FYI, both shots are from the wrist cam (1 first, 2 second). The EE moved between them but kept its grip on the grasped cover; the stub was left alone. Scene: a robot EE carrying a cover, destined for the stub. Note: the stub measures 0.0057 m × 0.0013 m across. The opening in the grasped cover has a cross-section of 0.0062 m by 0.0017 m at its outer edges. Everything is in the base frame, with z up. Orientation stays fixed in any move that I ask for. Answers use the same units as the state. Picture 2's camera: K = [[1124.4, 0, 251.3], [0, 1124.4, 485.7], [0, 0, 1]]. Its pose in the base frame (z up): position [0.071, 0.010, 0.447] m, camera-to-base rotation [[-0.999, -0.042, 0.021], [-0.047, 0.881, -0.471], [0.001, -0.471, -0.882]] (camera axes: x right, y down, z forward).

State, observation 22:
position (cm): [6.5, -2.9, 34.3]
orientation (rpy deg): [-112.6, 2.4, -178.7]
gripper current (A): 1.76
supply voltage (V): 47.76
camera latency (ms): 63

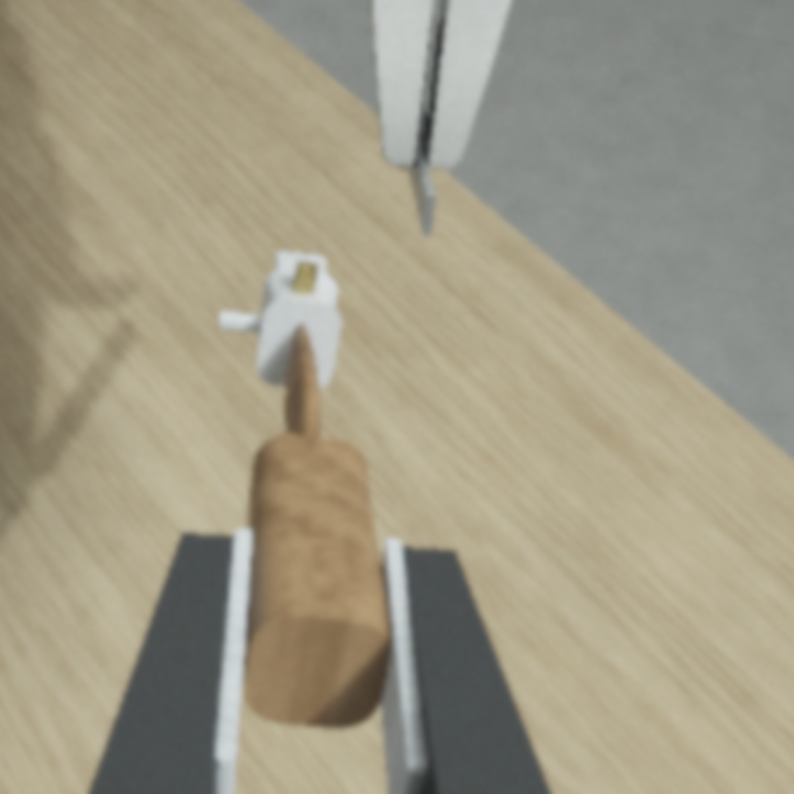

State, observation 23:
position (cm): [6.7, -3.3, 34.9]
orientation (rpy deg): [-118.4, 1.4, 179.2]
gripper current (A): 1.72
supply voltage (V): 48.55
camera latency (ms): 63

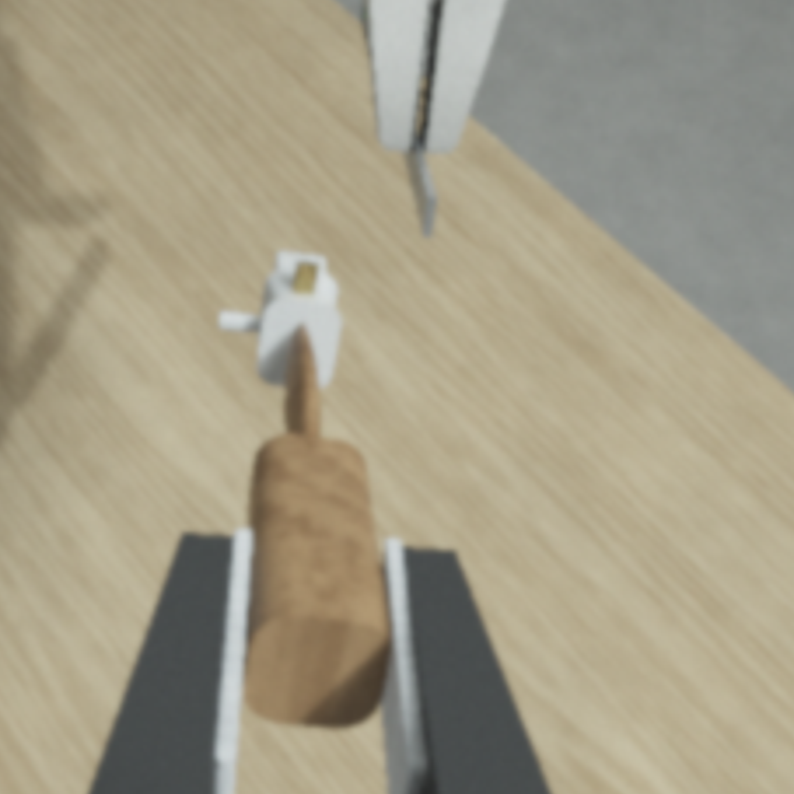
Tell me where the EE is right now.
[6.7, -3.3, 34.9]
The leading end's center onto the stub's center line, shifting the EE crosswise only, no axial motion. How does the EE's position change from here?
[-1.8, -0.5, 1.0]
